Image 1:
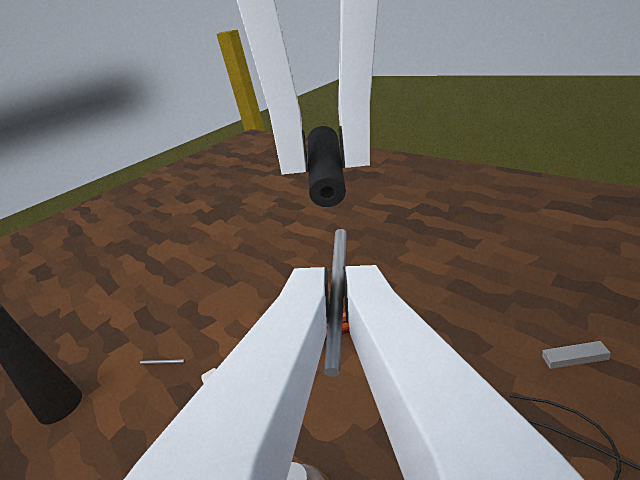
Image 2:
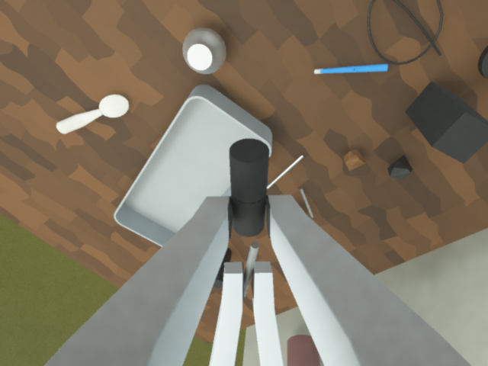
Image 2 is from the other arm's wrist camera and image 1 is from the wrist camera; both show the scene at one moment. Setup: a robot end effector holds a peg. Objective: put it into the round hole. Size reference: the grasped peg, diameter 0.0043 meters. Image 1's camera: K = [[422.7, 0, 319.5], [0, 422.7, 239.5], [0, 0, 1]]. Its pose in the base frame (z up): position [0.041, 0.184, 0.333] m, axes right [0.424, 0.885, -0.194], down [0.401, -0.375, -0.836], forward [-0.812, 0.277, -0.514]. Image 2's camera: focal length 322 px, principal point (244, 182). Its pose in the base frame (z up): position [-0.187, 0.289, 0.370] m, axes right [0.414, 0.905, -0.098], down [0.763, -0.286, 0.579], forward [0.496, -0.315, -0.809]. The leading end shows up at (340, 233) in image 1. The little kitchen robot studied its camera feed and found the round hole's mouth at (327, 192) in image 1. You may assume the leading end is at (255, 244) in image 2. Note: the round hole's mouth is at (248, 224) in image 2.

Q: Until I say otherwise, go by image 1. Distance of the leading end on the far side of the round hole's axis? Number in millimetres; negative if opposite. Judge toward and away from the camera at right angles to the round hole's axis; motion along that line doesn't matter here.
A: 3
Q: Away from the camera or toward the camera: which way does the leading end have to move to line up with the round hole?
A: Toward
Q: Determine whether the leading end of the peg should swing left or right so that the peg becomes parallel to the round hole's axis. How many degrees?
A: Left, 7°
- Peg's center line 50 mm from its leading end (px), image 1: (333, 354)
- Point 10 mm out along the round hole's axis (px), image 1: (328, 208)
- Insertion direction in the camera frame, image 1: [-0.04, -0.66, 0.75]
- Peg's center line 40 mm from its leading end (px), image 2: (245, 282)
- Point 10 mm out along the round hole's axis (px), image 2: (248, 237)
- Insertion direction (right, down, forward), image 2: [0.00, -0.70, -0.71]
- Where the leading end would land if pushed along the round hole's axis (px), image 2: (256, 218)
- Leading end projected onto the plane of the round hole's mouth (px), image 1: (336, 198)
